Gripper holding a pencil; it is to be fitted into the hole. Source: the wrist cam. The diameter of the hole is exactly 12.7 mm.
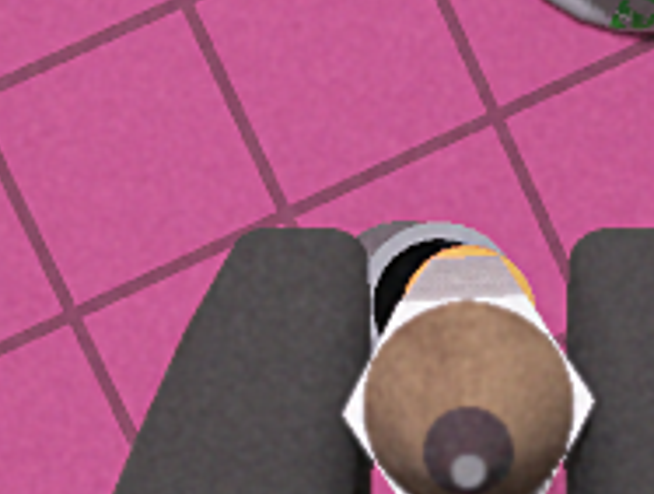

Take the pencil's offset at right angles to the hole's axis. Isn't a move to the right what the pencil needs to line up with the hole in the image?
No
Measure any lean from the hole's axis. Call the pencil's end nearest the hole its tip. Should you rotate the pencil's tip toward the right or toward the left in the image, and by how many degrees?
Toward the left, 7.0°
